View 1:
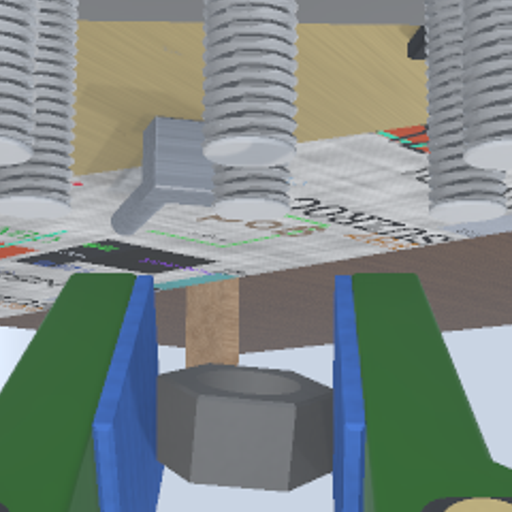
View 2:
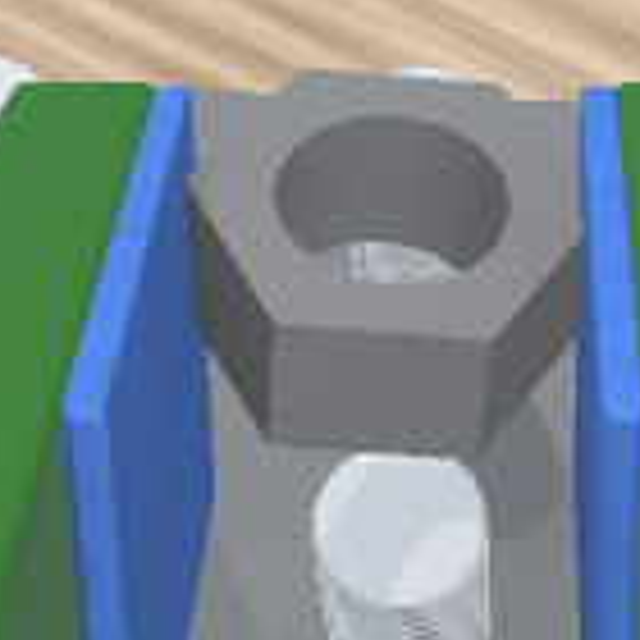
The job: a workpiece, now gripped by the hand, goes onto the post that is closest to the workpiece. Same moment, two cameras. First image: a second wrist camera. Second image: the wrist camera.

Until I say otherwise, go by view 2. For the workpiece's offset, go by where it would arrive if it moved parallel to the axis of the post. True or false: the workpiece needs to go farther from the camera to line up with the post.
False
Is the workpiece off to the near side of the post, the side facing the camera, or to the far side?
far
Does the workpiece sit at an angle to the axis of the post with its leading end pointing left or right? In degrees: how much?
8 deg left
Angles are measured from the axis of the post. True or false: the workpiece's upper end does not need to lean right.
true
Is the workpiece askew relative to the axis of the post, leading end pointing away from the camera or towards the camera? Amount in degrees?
16 deg towards
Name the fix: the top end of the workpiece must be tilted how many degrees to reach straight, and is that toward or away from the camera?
16 degrees toward the camera
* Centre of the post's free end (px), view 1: [249, 155]
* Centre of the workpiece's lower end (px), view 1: [249, 381]
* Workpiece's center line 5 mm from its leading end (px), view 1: [243, 442]
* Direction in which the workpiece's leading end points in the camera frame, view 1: [0.10, -0.98, -0.14]
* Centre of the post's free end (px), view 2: [399, 522]
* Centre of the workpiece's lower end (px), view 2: [380, 324]
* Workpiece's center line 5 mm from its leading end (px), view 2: [389, 231]
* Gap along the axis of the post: 18.4 mm
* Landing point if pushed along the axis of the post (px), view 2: [398, 498]
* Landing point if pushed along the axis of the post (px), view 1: [250, 159]
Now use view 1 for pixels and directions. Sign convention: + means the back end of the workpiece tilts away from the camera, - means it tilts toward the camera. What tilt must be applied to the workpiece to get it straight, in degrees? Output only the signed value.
-17
